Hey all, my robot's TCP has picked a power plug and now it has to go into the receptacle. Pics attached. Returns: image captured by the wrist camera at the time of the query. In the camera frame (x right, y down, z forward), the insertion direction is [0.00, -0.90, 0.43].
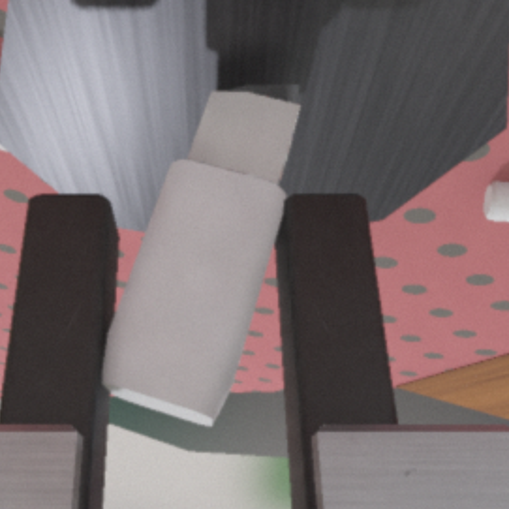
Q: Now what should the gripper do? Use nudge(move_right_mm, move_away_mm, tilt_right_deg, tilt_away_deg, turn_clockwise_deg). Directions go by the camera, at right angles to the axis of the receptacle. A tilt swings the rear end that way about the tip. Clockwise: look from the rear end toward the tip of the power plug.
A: nudge(0.1, 4.0, 18, -3, -1)
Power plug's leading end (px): [252, 117]
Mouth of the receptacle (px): [253, 112]
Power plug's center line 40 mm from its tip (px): [170, 370]
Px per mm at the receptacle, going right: 6.3
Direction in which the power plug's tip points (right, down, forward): [0.30, -0.90, 0.33]
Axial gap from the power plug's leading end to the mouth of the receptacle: 4.3 mm
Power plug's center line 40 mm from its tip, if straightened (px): [266, 378]
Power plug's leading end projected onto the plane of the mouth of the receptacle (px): [251, 95]
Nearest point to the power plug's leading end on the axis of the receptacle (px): [254, 134]
